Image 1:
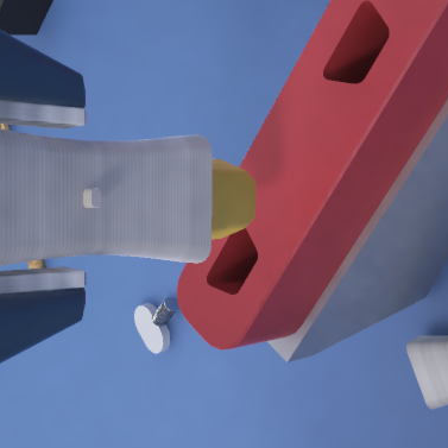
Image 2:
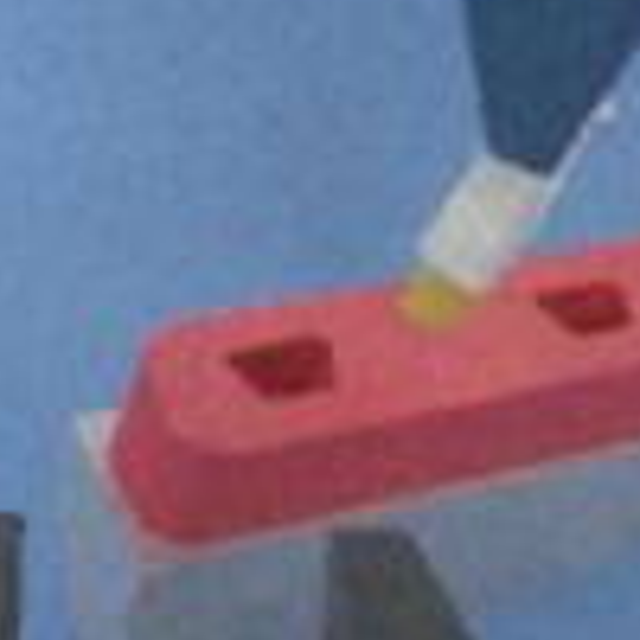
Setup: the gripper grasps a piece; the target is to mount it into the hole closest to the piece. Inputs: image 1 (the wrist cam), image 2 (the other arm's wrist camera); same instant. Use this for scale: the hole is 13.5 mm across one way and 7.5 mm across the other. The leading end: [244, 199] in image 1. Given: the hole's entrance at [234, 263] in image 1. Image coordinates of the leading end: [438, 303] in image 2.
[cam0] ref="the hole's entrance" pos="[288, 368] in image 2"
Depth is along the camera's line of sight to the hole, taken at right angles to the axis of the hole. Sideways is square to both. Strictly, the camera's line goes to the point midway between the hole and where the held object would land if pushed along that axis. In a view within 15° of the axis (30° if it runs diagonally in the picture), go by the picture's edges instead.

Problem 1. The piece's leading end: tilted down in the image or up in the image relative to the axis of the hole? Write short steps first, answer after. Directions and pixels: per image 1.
Leading end at [244, 199]
30 mm back along its center line: [90, 198]
If it were straight, that would be at [86, 189]
The difference has a component of 8.7 px down in the image
At about 8.41 px/mm, that's 8.7 / 8.41 = 1.0 mm
Its back end leans asin(1.0 / 30) = 2° that way, so its leading end points up in the image
Answer: Up
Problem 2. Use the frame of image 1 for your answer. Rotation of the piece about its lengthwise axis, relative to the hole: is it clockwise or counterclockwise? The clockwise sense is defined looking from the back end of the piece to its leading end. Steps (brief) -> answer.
Across its leading end, its midline runs from [243, 227] to [244, 170]
Matched to the hole, that would run from [231, 222] to [257, 175]
So it's rolled about 34° counterclockwise
Answer: Counterclockwise
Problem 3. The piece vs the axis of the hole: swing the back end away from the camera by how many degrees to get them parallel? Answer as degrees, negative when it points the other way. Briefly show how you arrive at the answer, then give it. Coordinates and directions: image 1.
If it were straight, the piece would be seen about 39° from end-on
It's seen about 37° from end-on
Its back end leans 39 - 37 = 2° toward the camera, so its leading end points away from the camera
Answer: 2
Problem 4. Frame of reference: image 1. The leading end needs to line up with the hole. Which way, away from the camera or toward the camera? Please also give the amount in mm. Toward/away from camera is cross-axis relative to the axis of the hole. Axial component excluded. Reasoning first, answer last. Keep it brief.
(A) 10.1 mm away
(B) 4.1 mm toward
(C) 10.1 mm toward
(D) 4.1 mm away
Image 1: leading end at [244, 199], hole at [234, 263]
Image 2: leading end at [438, 303], hole at [288, 368]
Let g be the gap along the axis, d the offset away from image 1's camera, and s the offset downward in image 1
s ≈ -10.5 mm
In image 1 it looks -2.1 mm out along the axis: 0.64 g + 0.77 d + 0.05 s = -2.1
In image 2 it looks 11.4 mm across the axis (right is positive): -0.99 d - 0.13 s = 11.4
Solving: g = 9.7 mm, d = -10.1 mm
Answer: A
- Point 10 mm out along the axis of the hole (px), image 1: [195, 265]
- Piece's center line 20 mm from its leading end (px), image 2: [512, 181]
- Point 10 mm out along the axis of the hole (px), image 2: [316, 310]
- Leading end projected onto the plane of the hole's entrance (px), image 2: [406, 360]
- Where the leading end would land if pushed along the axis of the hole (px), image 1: [281, 201]
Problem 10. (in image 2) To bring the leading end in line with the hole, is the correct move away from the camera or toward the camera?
Toward
